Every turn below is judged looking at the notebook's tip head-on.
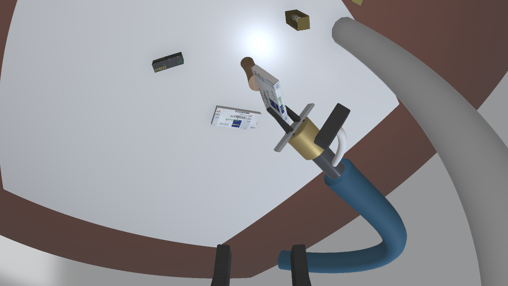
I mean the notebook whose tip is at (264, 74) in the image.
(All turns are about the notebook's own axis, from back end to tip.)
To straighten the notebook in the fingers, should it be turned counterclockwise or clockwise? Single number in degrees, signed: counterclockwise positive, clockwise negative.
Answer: 12
